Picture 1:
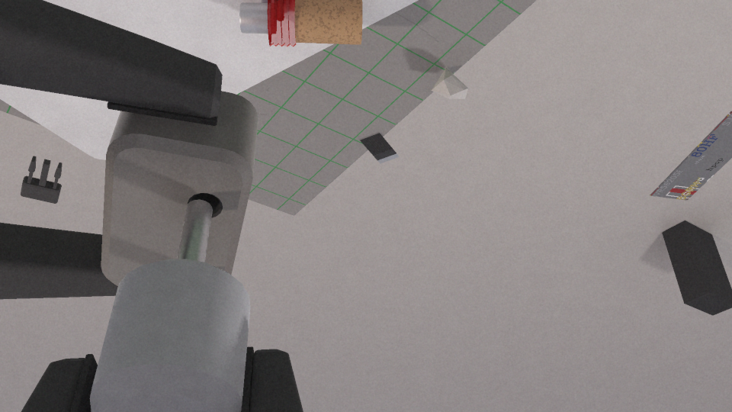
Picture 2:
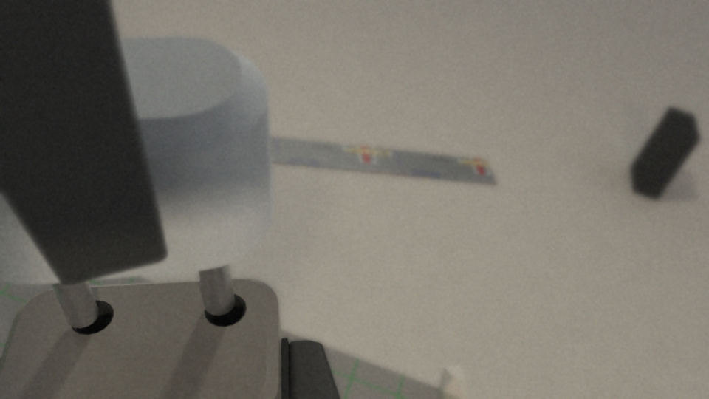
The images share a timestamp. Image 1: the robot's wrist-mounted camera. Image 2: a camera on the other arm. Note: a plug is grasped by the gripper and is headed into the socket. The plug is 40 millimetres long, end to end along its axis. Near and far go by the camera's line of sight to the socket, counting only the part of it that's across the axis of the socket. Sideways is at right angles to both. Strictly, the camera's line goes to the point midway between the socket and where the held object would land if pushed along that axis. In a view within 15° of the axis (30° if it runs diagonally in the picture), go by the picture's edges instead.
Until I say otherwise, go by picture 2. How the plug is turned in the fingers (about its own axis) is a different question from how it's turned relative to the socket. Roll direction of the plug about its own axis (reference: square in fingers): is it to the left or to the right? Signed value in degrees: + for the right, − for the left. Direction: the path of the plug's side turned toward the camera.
-12
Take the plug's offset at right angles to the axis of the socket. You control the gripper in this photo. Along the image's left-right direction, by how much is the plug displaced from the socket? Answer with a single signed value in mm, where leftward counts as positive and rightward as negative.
+0.8 mm
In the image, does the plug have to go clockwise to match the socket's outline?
Yes.
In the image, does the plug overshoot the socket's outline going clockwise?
No.
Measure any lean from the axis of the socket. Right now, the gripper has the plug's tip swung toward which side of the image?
Left
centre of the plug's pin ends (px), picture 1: (197, 243)
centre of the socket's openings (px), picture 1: (198, 243)
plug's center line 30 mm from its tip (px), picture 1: (173, 389)
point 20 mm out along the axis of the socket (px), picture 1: (184, 330)
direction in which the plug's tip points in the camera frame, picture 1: [-0.05, -0.70, 0.71]
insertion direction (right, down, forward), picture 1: [-0.06, -0.67, 0.74]
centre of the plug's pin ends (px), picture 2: (152, 311)
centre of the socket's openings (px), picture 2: (159, 313)
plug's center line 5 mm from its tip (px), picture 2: (146, 289)
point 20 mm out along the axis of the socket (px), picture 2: (128, 217)
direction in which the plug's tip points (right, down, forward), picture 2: [-0.05, 0.71, 0.70]
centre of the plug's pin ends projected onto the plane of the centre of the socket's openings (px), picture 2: (153, 314)
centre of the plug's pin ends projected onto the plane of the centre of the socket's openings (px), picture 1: (198, 240)
